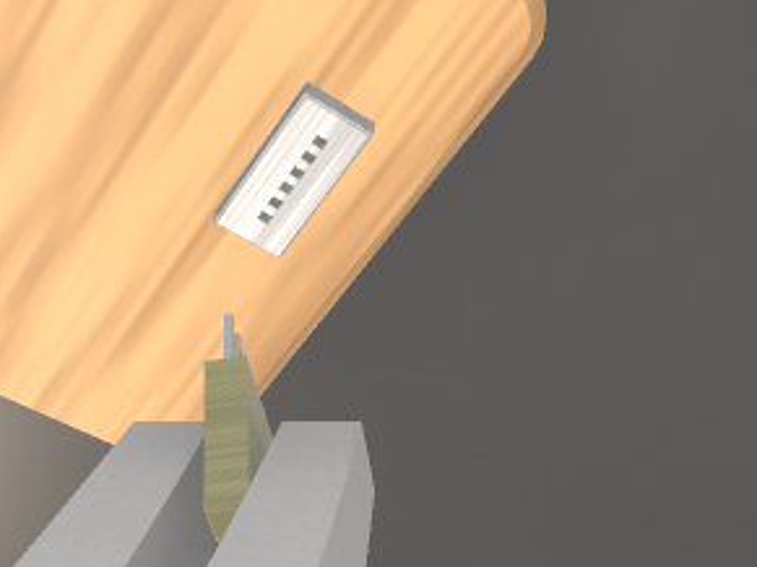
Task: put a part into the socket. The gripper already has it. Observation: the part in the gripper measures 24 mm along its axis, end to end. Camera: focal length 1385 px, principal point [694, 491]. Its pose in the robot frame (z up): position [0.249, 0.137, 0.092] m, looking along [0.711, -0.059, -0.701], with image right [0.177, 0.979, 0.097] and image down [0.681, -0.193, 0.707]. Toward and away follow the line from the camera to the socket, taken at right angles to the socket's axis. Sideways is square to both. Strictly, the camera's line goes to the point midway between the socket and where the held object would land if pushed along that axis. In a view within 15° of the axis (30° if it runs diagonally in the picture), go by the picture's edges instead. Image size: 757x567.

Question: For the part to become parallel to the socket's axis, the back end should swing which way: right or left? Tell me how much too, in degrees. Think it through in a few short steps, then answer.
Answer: Leading end at [245, 365]
10 mm back along its center line: [247, 443]
If it were straight, that would be at [230, 436]
The difference has a component of 17.2 px right
At about 11.68 px/mm, that's 17.2 / 11.68 = 1.5 mm
Its back end leans asin(1.5 / 10) = 9° that way, so its leading end points left
Answer: left, 9°

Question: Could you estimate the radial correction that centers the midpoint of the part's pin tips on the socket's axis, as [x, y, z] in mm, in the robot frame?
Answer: [4.0, -1.3, 0.0]

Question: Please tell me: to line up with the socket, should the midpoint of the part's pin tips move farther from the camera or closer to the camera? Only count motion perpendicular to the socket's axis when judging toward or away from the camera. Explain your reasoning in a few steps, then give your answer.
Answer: Leading end at [245, 365], socket at [291, 181]
Gap along the axis ≈ 38.5 mm
Pushed straight in, it lands at [289, 149]
Its miss has a component of 30.3 px closer to the camera
Scale that way ≈ 7.36 px/mm
Offset = 30.3 / 7.36 = 4.1 mm
Answer: farther

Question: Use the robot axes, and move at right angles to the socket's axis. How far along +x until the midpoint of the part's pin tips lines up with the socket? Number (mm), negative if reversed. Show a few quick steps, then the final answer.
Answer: Move right ≈ 0.9 mm, along [0.51, 0.86, 0.00]
Move farther from the camera ≈ 4.1 mm, along [0.86, -0.51, 0.00]
x: 0.9 × 0.51 + 4.1 × 0.86 = 4.0 mm
Answer: +4.0

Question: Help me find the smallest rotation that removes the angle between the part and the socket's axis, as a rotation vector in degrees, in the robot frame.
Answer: [6, -7, 0]

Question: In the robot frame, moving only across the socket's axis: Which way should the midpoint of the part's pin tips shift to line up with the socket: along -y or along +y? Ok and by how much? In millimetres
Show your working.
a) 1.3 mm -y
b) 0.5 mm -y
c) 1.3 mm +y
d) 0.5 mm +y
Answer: Move right ≈ 0.9 mm, along [0.51, 0.86, 0.00]
Move farther from the camera ≈ 4.1 mm, along [0.86, -0.51, 0.00]
y: 0.9 × 0.86 + 4.1 × -0.51 = -1.3 mm
Answer: a

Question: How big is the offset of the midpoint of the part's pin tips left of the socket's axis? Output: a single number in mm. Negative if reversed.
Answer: +0.9

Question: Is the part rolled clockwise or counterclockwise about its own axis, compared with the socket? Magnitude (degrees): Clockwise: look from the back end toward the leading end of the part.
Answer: counterclockwise, 40°

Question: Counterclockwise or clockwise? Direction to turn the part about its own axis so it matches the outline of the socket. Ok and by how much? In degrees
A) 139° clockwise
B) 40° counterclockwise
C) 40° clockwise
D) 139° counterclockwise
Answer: C

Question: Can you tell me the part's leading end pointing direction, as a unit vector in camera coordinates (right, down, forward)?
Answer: [-0.21, -0.76, 0.61]
